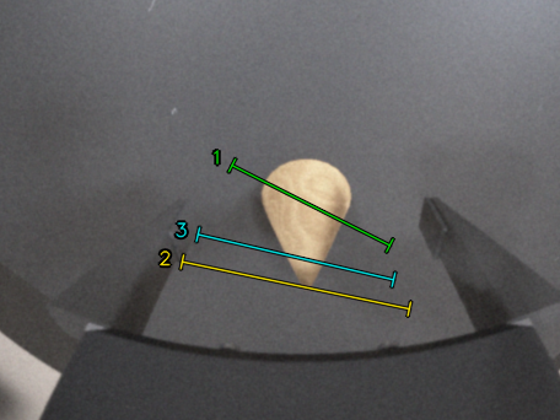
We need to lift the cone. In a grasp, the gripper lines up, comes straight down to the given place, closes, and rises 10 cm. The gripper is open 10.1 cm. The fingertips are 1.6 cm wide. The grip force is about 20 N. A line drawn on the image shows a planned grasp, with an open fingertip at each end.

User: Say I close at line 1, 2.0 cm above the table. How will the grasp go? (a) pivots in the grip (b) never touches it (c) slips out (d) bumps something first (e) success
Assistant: e
